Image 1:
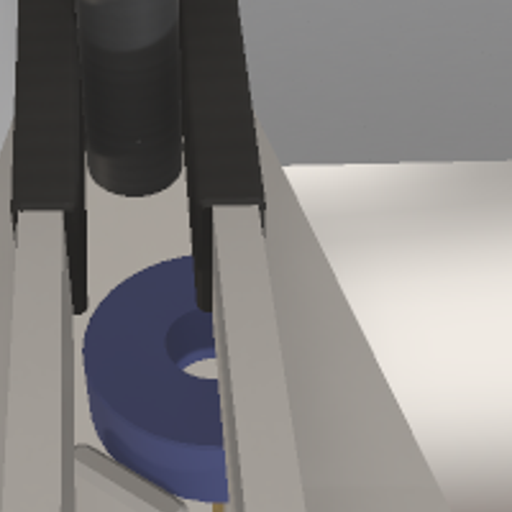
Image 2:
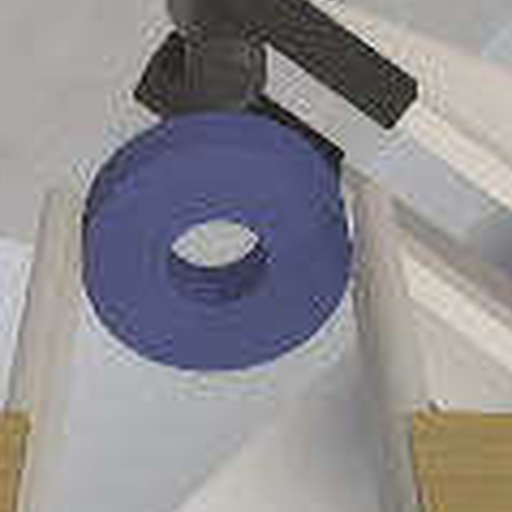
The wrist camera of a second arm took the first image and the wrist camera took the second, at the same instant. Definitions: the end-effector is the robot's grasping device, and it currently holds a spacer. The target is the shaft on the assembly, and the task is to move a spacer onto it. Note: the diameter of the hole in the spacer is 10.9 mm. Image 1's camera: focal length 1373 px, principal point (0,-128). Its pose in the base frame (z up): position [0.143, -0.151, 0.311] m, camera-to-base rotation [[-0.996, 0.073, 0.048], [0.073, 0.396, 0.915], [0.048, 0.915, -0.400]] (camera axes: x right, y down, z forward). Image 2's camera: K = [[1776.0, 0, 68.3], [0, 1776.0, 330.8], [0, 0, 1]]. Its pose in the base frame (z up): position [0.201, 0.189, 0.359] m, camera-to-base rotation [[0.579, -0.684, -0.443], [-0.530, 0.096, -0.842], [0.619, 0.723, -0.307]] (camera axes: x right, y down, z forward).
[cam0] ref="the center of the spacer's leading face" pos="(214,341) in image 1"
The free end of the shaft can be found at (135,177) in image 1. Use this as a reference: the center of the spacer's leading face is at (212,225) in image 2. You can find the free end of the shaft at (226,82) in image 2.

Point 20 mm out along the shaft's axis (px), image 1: (142,307)
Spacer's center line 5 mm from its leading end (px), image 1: (217,375)
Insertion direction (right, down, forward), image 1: [-0.09, -0.85, -0.51]
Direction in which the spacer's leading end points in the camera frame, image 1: [-0.13, -0.90, -0.42]
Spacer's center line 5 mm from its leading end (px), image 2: (215,249)
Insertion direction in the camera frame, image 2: [0.07, -0.50, 0.86]
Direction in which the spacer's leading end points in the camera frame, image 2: [0.01, -0.58, 0.81]
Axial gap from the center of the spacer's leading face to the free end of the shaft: 21.6 mm
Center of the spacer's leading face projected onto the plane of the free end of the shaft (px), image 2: (212,146)
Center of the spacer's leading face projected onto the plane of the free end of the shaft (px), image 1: (212,199)

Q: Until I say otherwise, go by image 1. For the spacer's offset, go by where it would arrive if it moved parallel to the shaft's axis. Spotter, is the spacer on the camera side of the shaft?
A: Yes

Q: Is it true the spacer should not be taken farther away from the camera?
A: No

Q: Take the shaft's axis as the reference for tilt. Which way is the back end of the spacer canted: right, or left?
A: It's canted right.

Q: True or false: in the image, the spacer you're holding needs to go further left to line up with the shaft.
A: True

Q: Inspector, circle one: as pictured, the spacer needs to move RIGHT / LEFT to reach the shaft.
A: Left

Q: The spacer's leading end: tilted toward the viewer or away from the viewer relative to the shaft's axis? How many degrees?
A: 6° away

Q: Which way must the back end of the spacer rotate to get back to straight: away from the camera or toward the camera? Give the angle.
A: Away from the camera, 6°
